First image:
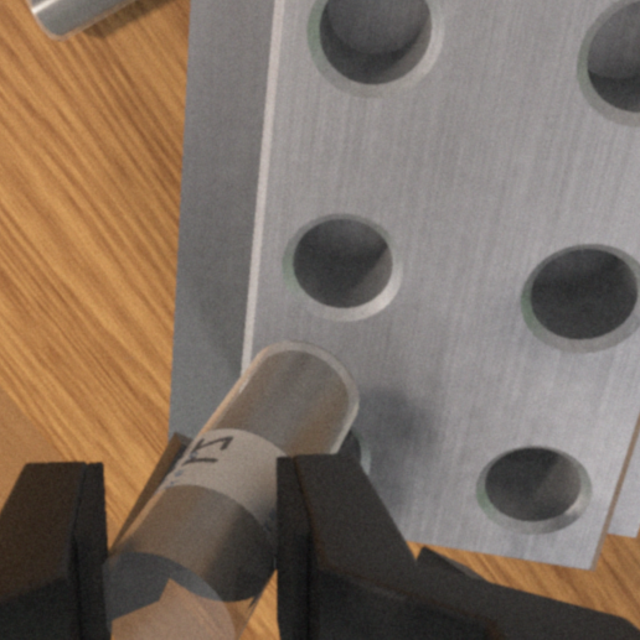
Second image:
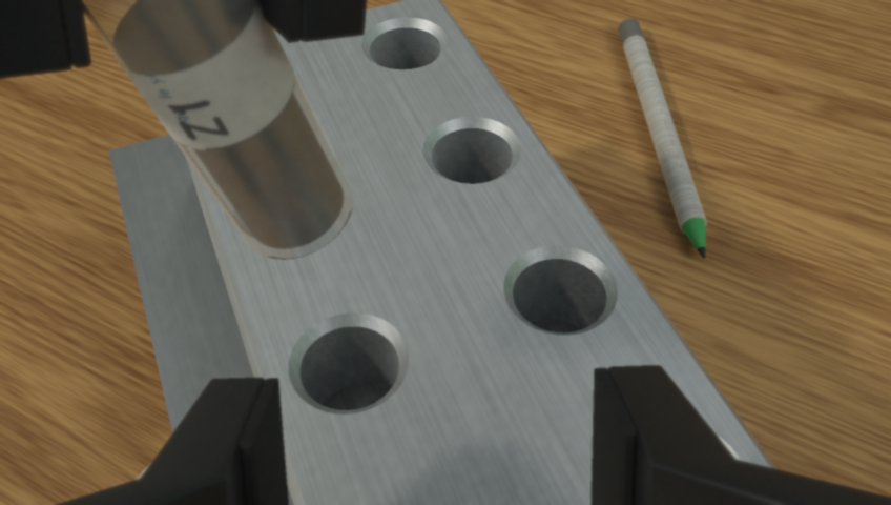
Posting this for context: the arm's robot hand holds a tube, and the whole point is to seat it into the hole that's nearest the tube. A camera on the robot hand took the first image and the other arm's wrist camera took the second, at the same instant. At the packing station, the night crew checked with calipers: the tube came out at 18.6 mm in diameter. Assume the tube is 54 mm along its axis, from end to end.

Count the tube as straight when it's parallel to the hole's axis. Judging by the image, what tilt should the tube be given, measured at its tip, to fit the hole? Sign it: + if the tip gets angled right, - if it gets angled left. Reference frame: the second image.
-12.9°

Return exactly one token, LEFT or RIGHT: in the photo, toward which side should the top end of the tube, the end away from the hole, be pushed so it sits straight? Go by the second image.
RIGHT

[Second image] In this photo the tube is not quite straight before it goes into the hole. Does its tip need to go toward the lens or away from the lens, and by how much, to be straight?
Toward the lens, 3.0°

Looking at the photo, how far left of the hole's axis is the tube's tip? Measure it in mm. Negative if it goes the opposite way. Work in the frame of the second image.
3.5

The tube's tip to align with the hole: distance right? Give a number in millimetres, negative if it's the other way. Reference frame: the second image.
3.5

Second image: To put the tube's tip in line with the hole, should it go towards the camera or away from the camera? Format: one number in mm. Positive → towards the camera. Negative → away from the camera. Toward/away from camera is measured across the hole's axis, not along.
-1.0

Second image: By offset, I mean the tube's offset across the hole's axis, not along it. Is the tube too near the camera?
Yes
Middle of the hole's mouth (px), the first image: (341, 268)
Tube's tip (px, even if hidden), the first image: (304, 388)
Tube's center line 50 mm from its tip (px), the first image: (175, 594)
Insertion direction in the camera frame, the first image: [0.18, -0.47, 0.87]
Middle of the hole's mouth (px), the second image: (348, 361)
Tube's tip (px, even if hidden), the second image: (299, 214)
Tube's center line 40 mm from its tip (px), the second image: (184, 22)
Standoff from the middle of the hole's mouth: 44.5 mm
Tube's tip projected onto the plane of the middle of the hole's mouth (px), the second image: (331, 369)
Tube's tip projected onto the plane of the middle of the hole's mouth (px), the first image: (323, 268)

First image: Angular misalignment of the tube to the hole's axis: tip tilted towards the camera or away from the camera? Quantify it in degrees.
Towards, 1.1 degrees

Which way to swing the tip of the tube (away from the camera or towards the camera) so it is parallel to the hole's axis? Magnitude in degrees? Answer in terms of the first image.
Away, 1.1 degrees
